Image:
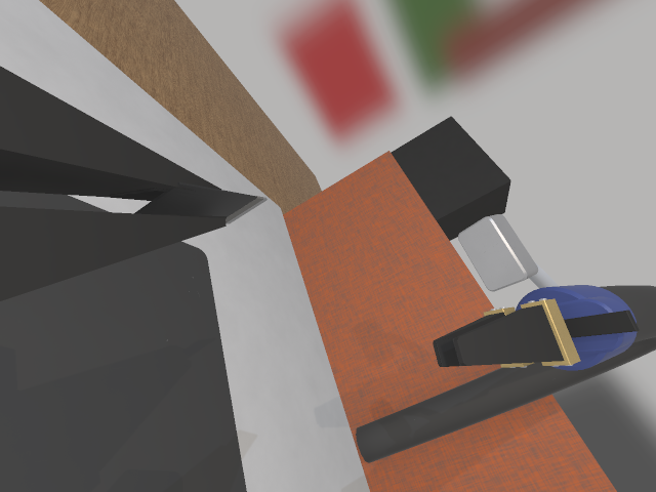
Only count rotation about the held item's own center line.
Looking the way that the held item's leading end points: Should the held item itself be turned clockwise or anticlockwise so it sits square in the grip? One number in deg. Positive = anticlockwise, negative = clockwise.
-23

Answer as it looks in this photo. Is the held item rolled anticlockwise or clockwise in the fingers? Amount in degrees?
23° anticlockwise

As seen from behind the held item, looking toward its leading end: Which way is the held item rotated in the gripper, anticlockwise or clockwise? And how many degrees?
23° anticlockwise

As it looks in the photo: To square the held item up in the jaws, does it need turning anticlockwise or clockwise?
Clockwise
